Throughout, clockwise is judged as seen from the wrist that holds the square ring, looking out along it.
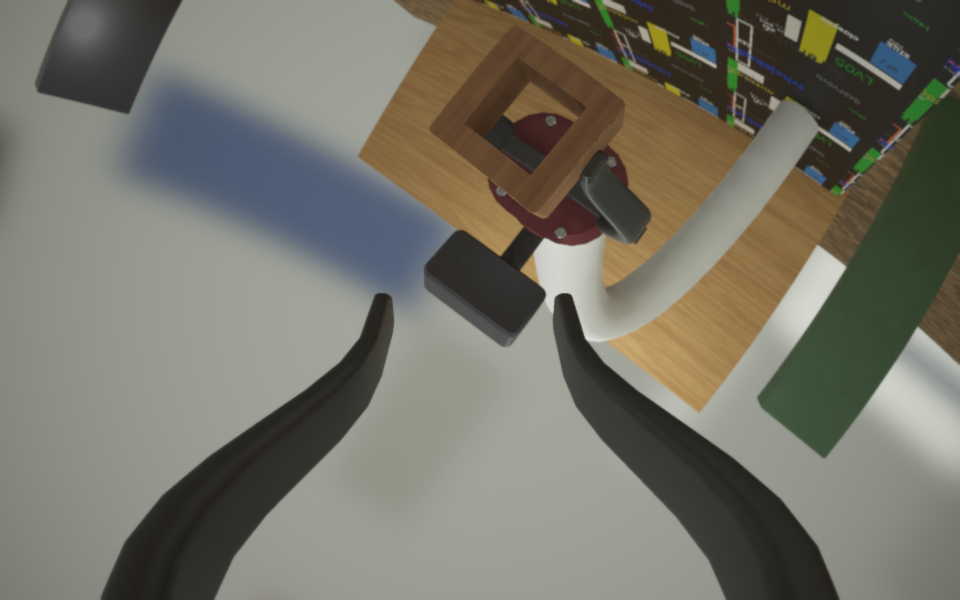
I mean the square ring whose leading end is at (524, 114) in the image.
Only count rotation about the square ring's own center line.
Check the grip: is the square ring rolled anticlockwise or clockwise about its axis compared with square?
anticlockwise
